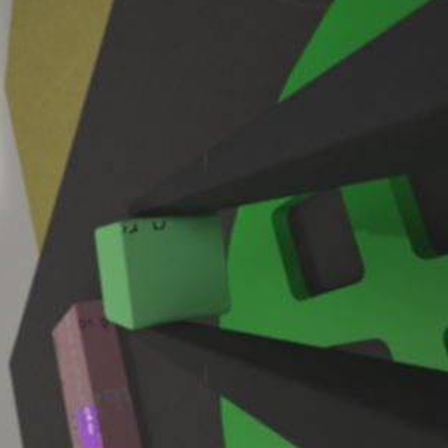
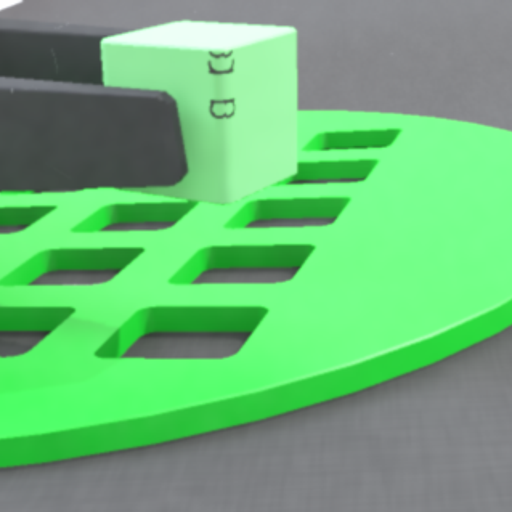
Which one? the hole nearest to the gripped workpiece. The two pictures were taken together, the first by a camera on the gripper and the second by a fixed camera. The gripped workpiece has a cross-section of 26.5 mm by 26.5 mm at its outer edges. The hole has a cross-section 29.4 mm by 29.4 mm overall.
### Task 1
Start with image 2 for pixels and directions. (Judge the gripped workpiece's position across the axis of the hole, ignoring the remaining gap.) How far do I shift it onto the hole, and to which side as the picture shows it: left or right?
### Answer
7.8 mm to the left
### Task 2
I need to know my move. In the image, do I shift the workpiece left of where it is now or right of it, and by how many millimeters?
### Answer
Left of it, 7.8 mm
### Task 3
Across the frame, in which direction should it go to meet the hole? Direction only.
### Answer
left
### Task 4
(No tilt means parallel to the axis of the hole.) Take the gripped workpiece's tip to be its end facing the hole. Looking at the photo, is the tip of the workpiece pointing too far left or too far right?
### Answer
It's pointing too far left.
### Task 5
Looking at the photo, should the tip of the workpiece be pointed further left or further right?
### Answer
It should be pointed further right.
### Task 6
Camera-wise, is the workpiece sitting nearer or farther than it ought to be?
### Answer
nearer
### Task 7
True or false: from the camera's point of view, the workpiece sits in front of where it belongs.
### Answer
True
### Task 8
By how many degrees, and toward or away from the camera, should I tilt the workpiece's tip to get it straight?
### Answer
2 degrees, toward the camera.
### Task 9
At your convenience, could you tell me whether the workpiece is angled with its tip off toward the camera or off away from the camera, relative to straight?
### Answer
Away
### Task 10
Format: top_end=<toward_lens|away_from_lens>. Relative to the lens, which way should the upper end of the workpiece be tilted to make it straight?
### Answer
top_end=away_from_lens
